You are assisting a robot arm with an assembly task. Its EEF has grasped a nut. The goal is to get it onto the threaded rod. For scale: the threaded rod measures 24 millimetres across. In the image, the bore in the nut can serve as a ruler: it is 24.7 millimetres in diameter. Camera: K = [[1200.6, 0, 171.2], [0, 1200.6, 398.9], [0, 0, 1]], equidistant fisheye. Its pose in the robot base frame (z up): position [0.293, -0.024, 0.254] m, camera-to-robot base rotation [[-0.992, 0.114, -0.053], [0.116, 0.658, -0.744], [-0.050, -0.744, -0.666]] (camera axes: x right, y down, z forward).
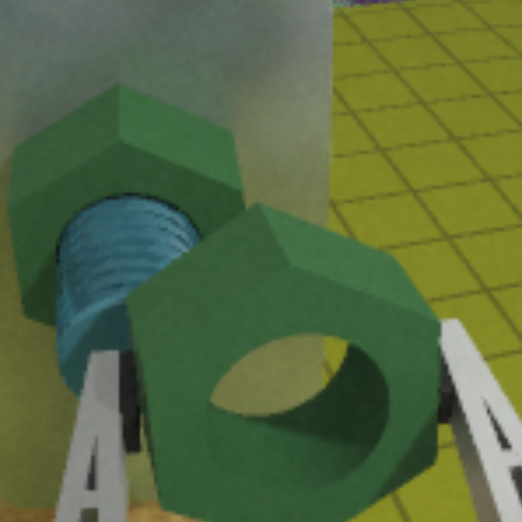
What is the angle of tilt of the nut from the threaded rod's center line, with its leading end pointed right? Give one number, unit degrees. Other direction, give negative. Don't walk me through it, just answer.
-6
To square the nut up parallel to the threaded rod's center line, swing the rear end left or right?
Left
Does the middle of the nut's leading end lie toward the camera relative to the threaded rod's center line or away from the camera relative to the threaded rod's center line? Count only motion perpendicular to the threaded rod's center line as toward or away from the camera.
Toward
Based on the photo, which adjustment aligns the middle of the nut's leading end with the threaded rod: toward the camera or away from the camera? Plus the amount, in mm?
4.1 mm away
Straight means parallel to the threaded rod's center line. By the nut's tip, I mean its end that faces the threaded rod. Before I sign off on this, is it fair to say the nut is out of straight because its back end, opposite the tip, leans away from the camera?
No
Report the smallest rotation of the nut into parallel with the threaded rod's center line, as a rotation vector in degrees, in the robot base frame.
[-10, 1, -6]
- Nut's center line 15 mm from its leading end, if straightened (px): x=278, y=412
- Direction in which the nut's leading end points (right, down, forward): [-0.14, -0.52, 0.84]
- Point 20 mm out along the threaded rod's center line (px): x=138, y=455
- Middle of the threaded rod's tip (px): x=134, y=361
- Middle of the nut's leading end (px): x=266, y=342
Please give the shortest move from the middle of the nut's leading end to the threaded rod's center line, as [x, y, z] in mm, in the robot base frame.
[19.2, -1.3, -5.0]
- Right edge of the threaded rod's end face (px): x=206, y=353
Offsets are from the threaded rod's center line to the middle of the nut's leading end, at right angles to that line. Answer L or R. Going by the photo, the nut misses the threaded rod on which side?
R
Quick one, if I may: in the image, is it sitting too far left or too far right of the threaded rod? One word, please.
right
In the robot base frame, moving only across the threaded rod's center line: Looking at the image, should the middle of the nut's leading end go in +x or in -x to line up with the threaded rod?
+x
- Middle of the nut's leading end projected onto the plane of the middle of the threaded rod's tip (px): x=263, y=325
